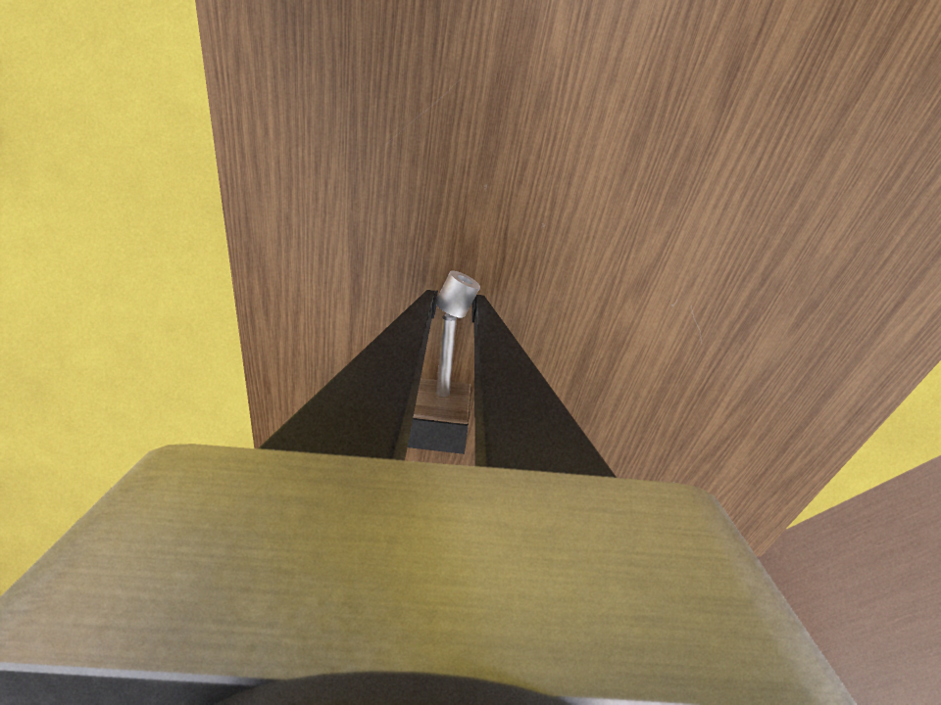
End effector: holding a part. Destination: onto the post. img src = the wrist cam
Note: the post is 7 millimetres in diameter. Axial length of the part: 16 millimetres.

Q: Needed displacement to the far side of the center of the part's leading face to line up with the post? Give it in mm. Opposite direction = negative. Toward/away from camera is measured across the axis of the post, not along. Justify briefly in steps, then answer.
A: Leading end at (450, 308), post at (449, 315)
Gap along the axis ≈ 2.7 mm
Pushed straight on, it lands at (449, 314)
Its miss has a component of 1.3 px to the far side
Scale that way ≈ 0.88 px/mm
Offset = 1.3 / 0.88 = 1.5 mm
Final answer: -1.5
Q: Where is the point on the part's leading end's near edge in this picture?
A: (449, 315)
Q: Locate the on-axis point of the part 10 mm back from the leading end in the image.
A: (459, 290)
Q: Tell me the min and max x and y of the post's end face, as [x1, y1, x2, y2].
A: [444, 313, 454, 317]
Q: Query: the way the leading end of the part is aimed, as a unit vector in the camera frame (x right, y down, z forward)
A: [-0.44, 0.79, 0.42]
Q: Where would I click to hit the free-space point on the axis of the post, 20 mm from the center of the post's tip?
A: (453, 273)
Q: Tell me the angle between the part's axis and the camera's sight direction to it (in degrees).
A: 70
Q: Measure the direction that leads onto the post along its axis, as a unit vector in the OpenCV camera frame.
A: [-0.10, 0.87, 0.49]
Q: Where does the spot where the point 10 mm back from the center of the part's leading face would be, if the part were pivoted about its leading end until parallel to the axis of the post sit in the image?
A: (452, 288)
